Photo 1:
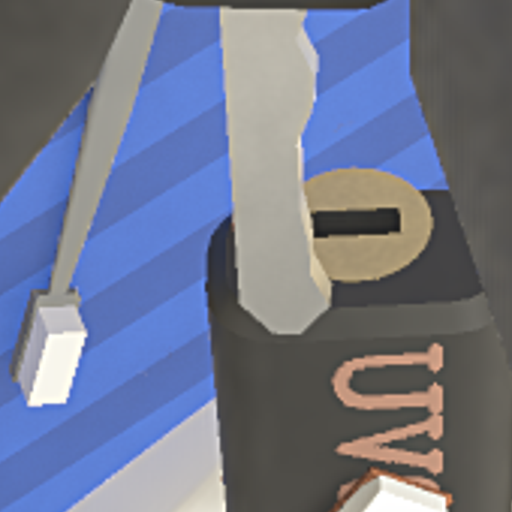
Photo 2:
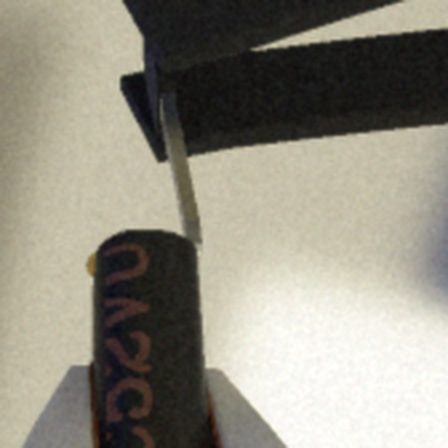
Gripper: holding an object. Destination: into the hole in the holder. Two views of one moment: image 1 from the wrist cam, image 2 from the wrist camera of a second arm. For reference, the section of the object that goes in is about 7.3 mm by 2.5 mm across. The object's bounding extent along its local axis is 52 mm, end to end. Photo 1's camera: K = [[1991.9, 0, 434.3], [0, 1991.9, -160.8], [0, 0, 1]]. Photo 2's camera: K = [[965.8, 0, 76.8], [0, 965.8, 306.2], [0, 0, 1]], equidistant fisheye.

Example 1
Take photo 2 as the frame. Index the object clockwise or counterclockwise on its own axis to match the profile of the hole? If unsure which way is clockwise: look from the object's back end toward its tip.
counterclockwise

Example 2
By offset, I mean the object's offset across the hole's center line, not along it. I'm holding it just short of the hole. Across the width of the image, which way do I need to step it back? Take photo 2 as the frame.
To the left.

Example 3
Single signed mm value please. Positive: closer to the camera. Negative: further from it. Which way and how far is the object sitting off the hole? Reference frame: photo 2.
4.1

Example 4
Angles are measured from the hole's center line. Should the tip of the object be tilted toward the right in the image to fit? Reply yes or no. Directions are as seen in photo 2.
no

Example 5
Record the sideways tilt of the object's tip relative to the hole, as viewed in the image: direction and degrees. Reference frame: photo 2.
Right, 6°
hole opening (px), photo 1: (354, 222)
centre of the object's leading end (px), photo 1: (288, 322)
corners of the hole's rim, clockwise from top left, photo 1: (307, 211), (399, 207), (401, 233), (308, 238)
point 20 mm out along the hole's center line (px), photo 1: (348, 43)
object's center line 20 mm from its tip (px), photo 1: (278, 122)
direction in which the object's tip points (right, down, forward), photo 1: [0.01, 0.88, 0.48]
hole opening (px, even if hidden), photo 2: (125, 266)
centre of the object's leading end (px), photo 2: (194, 248)
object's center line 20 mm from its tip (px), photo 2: (176, 154)
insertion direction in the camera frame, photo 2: [-0.01, 0.86, -0.51]
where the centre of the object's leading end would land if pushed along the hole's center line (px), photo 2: (194, 249)
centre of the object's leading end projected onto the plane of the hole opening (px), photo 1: (288, 324)

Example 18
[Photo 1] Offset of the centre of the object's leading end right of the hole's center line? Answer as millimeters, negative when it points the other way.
-5.8

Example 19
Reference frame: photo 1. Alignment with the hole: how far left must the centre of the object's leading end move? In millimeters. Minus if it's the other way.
-5.8
